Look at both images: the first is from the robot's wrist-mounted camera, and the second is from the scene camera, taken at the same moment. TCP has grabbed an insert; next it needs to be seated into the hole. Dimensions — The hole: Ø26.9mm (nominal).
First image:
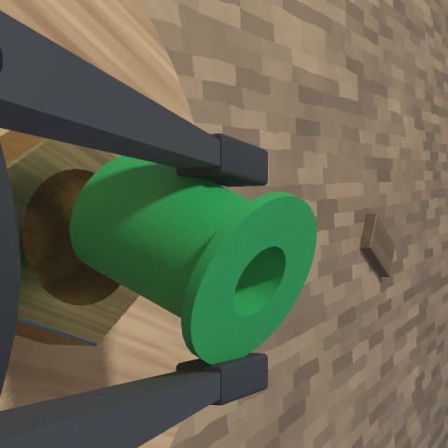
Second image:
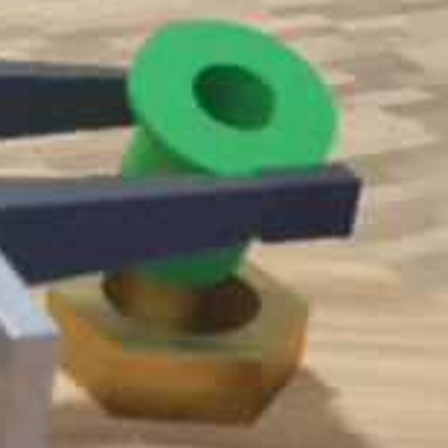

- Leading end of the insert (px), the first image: (128, 211)
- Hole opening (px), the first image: (84, 237)
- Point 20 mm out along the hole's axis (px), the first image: (171, 236)
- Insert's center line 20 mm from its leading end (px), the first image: (209, 254)
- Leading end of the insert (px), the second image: (176, 224)
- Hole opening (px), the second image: (181, 293)
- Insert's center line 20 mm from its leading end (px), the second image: (212, 146)
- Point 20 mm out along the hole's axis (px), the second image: (197, 184)
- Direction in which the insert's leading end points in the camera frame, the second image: [-0.29, 0.70, 0.66]
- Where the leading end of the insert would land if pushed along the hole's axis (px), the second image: (168, 280)
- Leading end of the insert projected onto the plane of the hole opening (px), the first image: (84, 213)

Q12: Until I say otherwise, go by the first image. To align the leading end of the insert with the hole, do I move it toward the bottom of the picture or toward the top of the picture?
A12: Down

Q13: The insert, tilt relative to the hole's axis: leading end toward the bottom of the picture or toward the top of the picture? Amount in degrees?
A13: 24.6° up

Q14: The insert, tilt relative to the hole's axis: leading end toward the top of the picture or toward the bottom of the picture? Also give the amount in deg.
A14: 24.6° up

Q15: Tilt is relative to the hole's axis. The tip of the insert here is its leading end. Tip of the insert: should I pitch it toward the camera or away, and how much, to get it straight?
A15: Toward, 3.5°

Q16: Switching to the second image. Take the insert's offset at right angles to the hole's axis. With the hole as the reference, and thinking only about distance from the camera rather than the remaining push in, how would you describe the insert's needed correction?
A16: Closer to the camera

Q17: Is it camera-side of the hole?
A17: No.

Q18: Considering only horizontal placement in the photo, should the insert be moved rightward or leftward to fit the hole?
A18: It should be moved rightward.

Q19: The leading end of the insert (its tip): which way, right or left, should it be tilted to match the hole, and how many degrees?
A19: Right, 11.3°
